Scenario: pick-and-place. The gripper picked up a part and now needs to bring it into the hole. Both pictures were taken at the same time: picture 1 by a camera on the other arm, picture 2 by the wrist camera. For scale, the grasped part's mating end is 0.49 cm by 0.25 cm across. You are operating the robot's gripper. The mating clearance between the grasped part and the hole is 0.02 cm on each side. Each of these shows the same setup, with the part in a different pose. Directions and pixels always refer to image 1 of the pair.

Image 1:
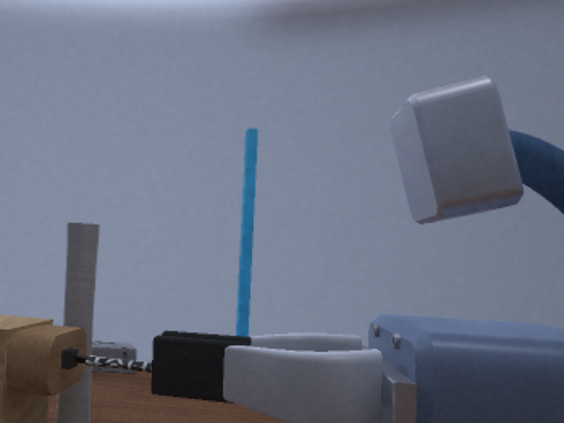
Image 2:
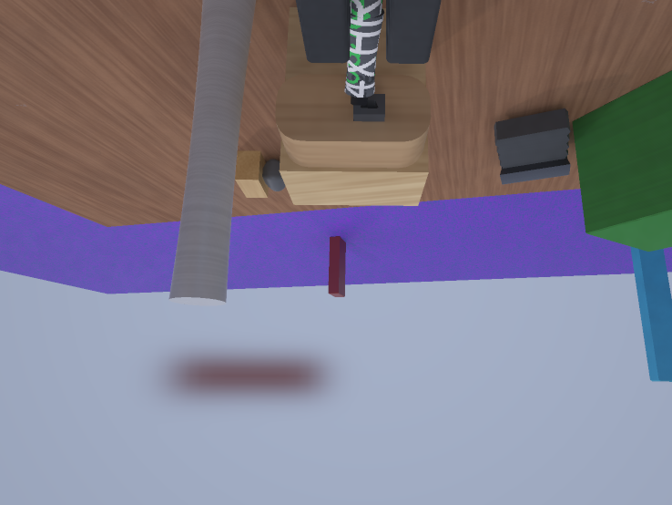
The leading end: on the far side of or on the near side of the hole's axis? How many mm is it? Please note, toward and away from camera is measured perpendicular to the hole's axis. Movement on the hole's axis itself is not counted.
Far side, 3.1 mm
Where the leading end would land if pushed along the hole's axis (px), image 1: [76, 358]

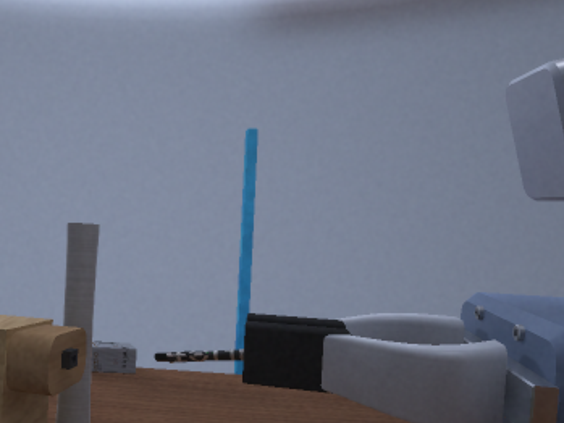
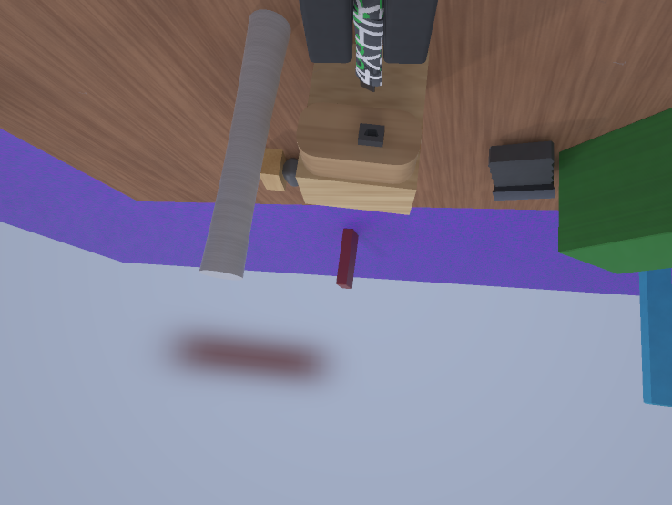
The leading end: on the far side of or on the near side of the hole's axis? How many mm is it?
Far side, 0.1 mm
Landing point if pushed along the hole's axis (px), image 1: [75, 349]

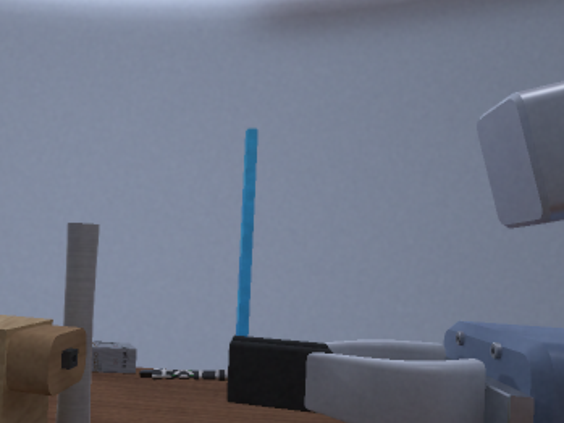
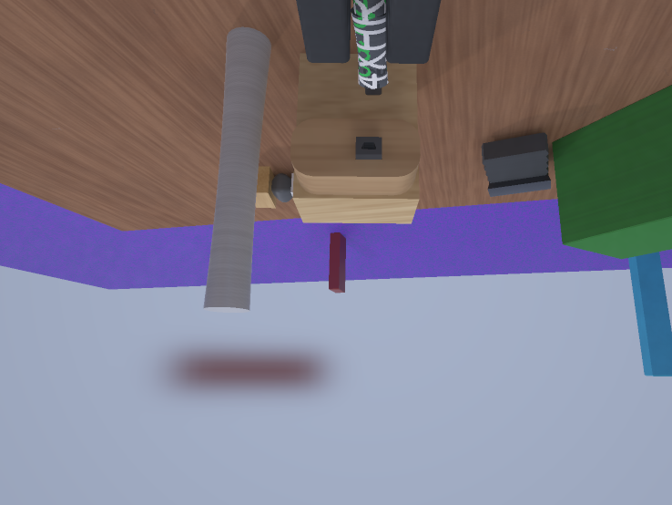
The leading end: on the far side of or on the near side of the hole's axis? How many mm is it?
Near side, 0.7 mm
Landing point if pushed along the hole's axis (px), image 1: [72, 366]

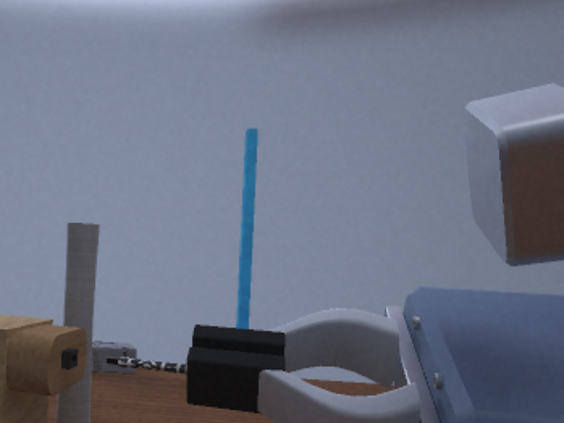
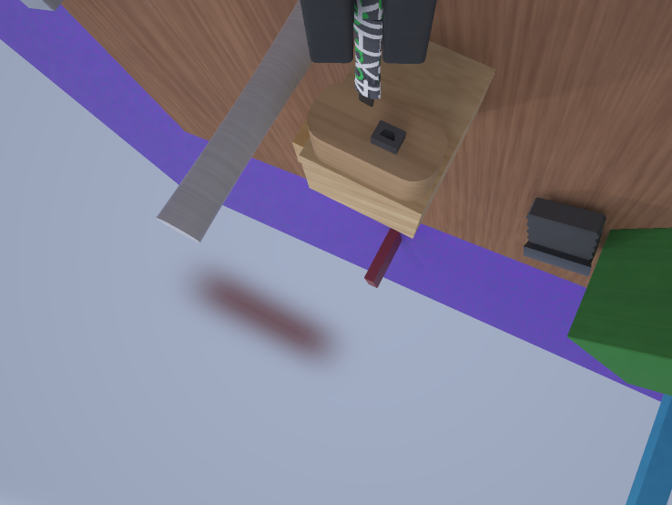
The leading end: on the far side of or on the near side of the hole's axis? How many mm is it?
Far side, 7.8 mm
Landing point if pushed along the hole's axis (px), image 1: [80, 357]

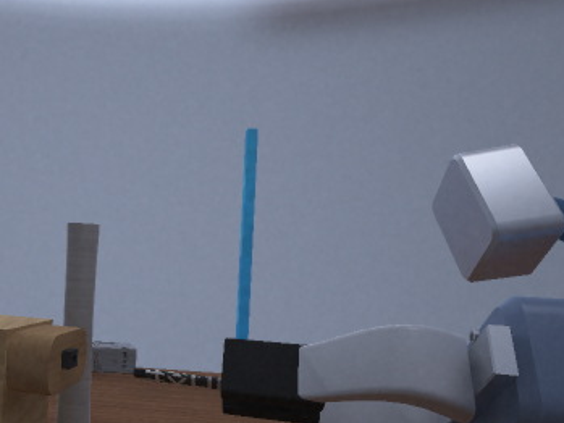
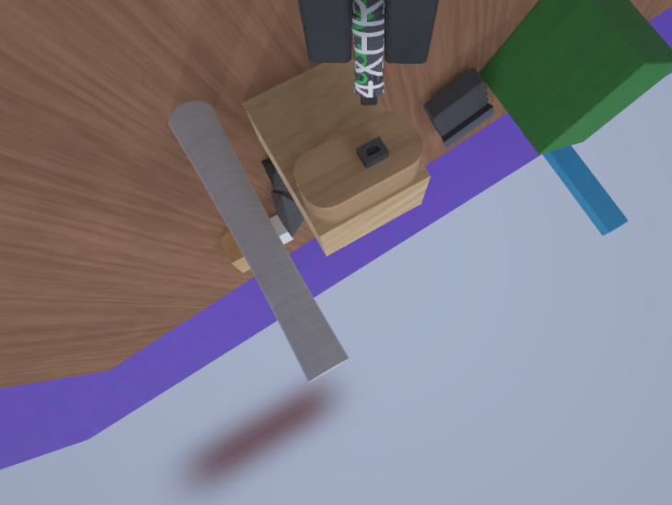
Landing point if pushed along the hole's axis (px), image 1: [73, 366]

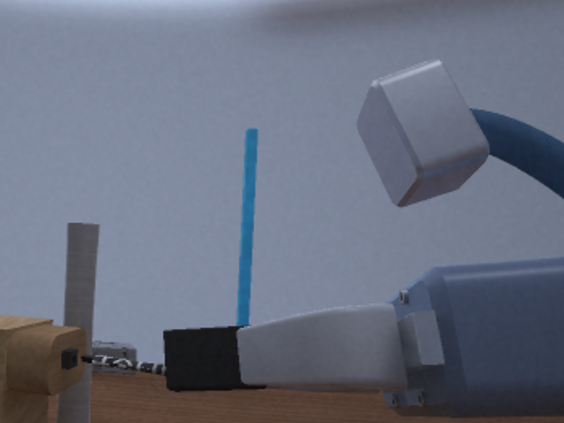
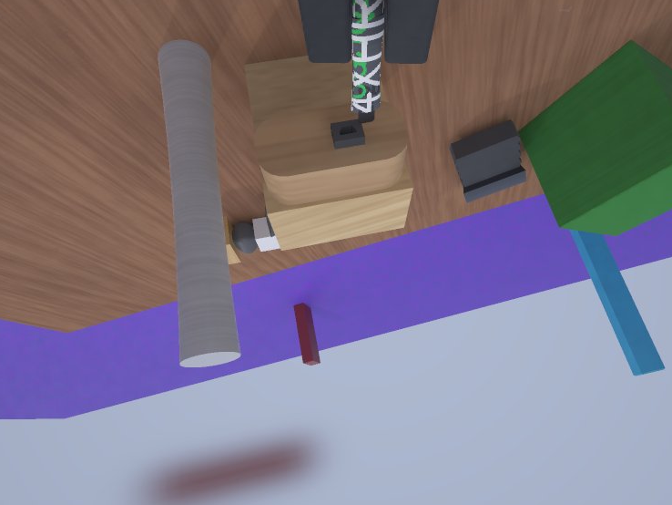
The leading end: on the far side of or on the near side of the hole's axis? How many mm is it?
Near side, 5.3 mm
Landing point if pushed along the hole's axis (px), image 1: [70, 356]
